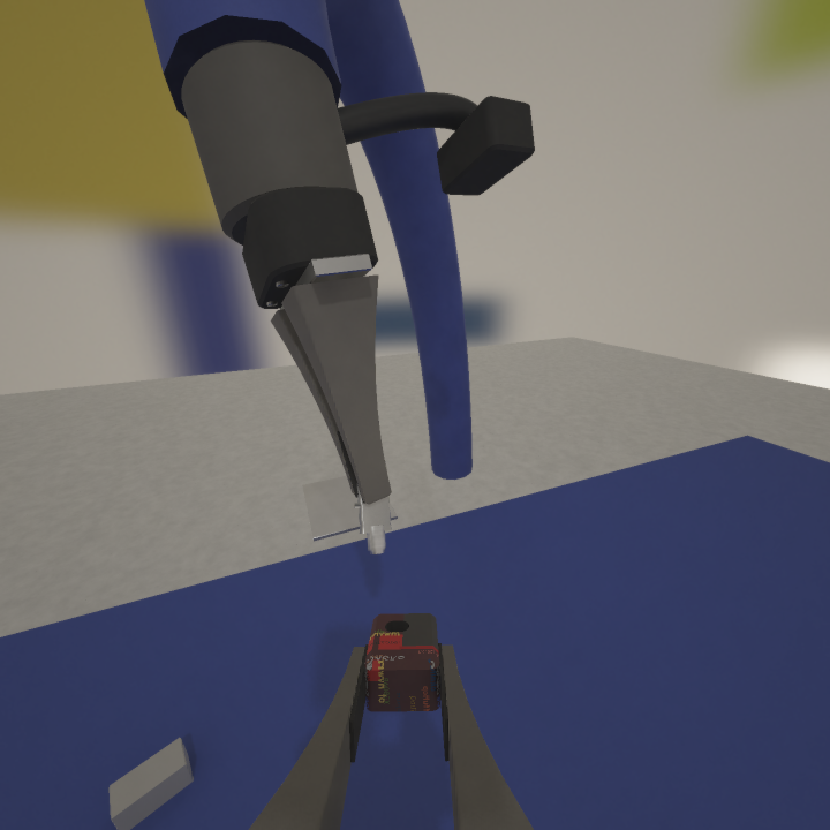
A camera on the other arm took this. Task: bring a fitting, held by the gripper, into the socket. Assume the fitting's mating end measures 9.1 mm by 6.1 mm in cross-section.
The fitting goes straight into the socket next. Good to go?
No. Tilt the fitting's back end 2.4° right and 19.3° to the near side, pivoting on its leading end. Roll it 27.9° clockwise, as seen from its back end. Move the fitting 8 mm right and 22 mm to the near side. Then guide it straight in.
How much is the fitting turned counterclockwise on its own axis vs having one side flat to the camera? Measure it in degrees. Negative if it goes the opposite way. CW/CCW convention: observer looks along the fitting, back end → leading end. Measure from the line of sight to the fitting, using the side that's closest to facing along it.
+19.9
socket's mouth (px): (397, 626)
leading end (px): (377, 553)
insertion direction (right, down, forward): [0.03, 1.00, 0.07]
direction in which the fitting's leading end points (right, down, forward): [0.10, 0.96, -0.25]
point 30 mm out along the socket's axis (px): (394, 559)
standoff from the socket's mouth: 23 mm
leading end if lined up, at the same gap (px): (395, 575)
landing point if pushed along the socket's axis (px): (379, 598)
